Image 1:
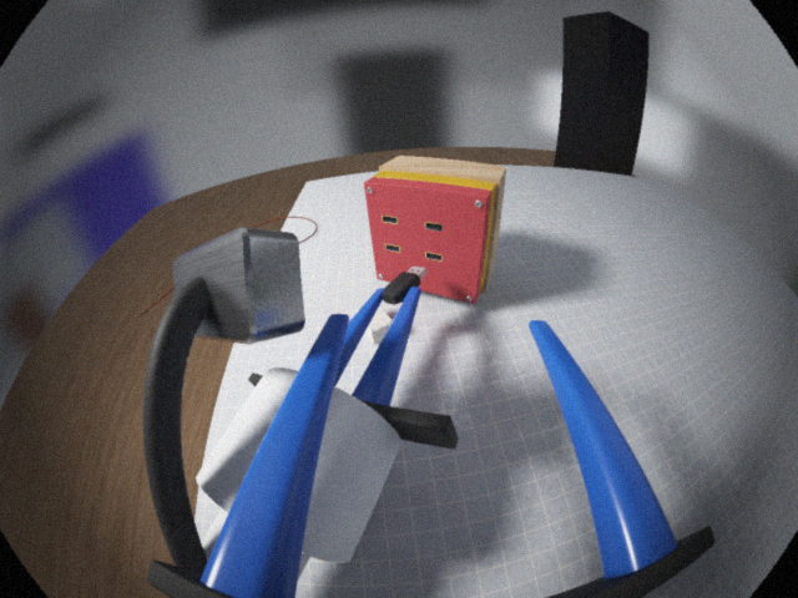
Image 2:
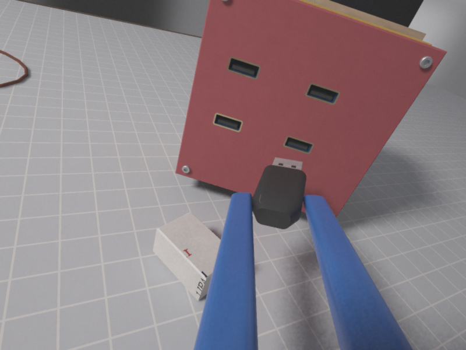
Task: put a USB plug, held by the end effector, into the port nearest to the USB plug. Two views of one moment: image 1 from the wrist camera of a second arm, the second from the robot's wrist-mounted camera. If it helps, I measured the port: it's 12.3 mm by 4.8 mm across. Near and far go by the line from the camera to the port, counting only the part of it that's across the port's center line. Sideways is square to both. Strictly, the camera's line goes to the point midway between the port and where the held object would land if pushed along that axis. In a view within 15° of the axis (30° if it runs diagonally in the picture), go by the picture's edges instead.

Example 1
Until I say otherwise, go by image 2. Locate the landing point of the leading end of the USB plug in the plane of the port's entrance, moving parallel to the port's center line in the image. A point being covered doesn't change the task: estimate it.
[287, 146]
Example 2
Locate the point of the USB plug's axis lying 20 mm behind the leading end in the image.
[281, 188]
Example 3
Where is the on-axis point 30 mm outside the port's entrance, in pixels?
[303, 180]
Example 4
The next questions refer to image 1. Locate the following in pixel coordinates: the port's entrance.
[433, 256]
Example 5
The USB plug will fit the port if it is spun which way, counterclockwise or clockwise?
clockwise
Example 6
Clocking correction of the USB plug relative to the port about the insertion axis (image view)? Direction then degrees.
CW 14 deg
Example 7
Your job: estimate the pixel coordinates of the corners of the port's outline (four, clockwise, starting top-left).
[426, 252], [441, 255], [441, 260], [426, 257]
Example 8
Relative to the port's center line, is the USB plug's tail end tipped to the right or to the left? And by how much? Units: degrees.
8° left
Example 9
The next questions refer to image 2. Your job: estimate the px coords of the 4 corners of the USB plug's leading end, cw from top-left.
[275, 156], [303, 161], [301, 170], [274, 165]
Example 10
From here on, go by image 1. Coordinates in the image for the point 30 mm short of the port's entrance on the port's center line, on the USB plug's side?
[418, 279]
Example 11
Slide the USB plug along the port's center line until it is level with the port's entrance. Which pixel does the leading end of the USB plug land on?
[427, 258]
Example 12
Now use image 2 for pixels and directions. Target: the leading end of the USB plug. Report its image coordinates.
[288, 163]
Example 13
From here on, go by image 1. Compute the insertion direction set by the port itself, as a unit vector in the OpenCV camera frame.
[0.43, -0.62, 0.65]
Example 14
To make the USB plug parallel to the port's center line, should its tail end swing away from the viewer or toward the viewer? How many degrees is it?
5° toward
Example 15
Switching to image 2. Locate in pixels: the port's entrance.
[298, 145]
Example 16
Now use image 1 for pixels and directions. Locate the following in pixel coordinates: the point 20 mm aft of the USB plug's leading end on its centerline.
[404, 284]
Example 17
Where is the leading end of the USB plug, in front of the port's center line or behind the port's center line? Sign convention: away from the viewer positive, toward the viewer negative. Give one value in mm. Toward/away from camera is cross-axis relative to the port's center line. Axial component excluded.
4.5
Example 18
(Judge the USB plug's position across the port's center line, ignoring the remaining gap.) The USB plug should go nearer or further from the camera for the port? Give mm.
Nearer, 4.5 mm.
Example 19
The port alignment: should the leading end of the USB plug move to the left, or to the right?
Right
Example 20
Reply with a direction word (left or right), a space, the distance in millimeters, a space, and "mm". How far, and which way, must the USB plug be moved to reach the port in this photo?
right 2.9 mm
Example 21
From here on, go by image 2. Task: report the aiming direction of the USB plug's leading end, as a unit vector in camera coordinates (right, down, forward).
[0.29, -0.50, 0.82]
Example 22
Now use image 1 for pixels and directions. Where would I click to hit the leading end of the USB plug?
[420, 269]
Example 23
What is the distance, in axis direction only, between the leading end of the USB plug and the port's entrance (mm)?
15.9
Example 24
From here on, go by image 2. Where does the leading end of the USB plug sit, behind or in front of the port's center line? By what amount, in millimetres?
0.2 mm behind
